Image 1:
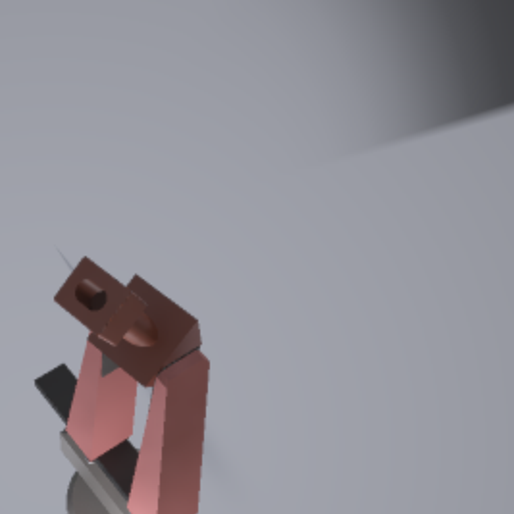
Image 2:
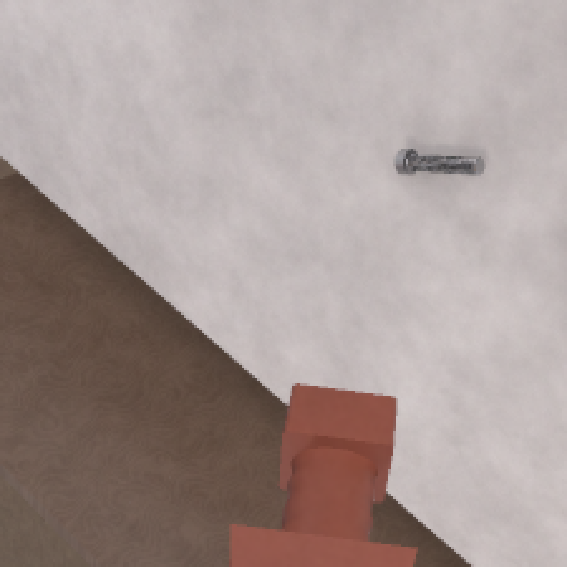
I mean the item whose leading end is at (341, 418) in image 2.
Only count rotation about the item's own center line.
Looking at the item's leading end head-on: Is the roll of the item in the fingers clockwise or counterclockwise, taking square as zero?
counterclockwise
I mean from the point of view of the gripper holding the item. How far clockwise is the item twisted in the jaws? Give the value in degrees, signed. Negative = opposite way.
+8.5
